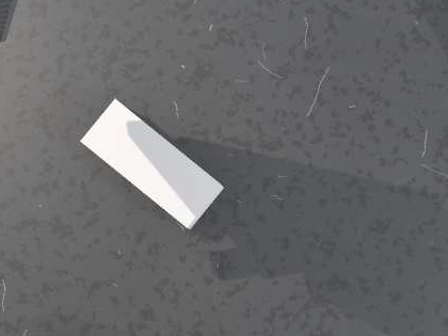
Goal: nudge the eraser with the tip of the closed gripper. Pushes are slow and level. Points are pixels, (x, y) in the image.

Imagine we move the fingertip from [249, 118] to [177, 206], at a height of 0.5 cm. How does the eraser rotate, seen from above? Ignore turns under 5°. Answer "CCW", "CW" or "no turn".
CW
